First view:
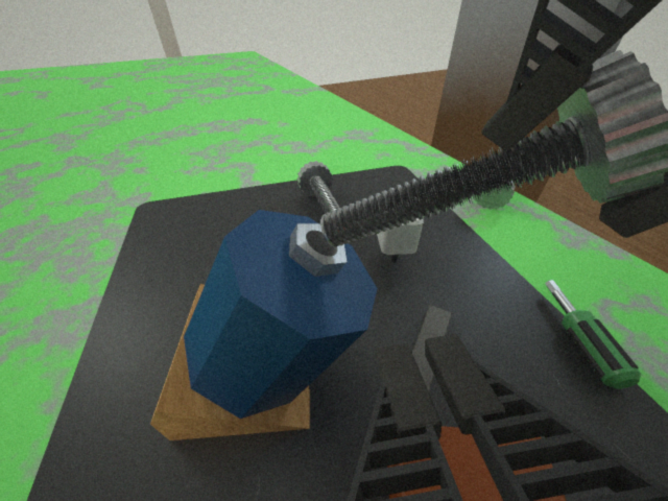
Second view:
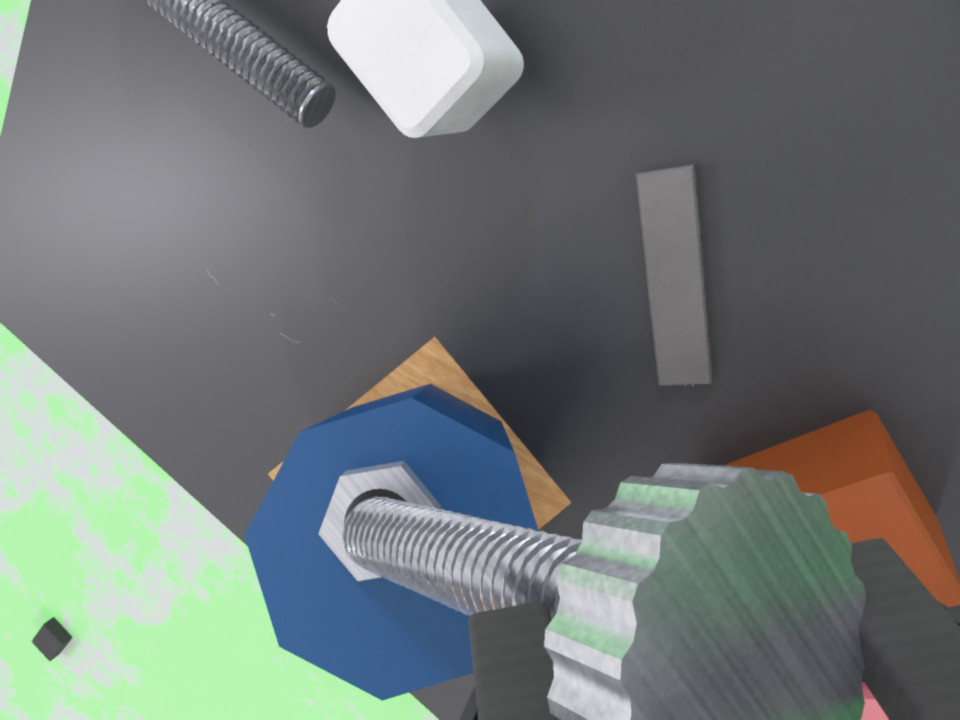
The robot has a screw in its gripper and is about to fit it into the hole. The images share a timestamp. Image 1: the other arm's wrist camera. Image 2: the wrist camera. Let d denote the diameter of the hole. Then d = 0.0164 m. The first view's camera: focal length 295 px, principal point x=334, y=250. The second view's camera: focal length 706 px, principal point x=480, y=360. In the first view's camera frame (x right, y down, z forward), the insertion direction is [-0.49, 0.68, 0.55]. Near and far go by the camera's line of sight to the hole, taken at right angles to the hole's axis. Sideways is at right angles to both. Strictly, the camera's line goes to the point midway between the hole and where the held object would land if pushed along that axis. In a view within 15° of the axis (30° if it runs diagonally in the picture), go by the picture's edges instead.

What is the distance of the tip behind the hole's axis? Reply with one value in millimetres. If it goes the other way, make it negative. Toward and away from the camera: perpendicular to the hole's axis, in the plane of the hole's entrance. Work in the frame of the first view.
0.0
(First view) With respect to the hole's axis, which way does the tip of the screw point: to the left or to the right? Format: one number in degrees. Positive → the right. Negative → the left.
-31
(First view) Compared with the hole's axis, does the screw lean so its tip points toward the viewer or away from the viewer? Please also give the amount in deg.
4° away
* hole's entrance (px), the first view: x=322, y=242
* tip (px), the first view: x=330, y=230
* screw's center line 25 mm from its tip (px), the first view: x=381, y=212
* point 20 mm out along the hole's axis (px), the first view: x=344, y=209
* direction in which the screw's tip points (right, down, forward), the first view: [-0.83, 0.26, 0.49]
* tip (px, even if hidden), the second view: x=374, y=532
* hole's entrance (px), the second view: x=379, y=523
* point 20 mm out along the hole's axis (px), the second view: x=366, y=547
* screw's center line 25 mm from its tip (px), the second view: x=425, y=549
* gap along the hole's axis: 7.8 mm
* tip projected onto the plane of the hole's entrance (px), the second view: x=379, y=523
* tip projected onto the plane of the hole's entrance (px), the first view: x=321, y=242
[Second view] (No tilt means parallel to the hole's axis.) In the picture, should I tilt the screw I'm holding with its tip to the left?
No
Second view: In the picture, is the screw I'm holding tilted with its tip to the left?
Yes
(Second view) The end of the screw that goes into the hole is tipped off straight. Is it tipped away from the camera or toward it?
away
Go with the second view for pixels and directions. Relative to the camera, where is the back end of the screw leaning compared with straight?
Toward the camera
